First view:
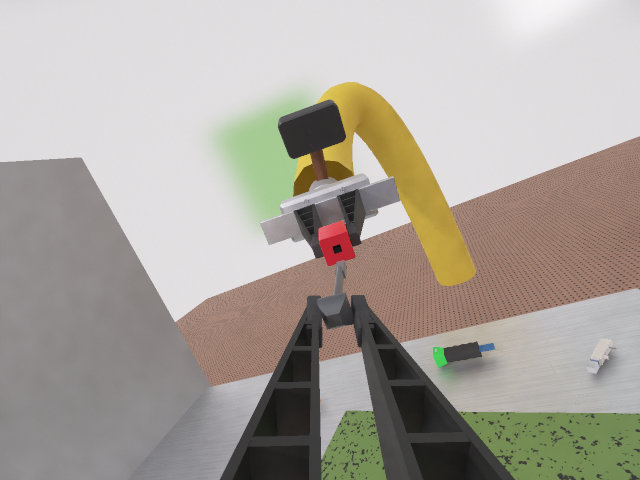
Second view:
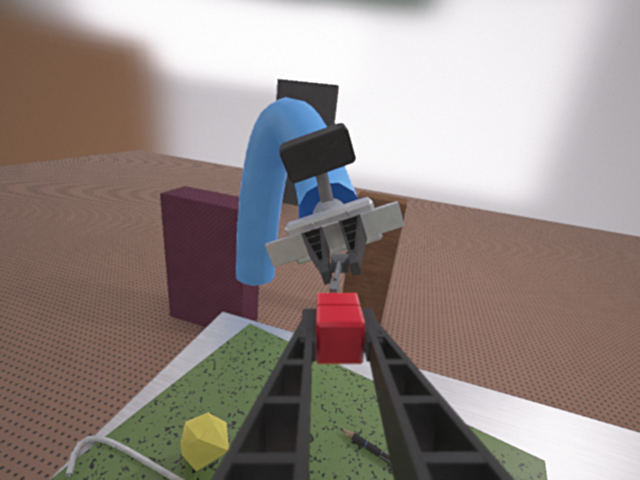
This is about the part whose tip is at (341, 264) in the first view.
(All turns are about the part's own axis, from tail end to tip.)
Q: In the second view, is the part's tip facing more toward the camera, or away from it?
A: toward
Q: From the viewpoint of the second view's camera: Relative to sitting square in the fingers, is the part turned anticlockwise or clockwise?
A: clockwise
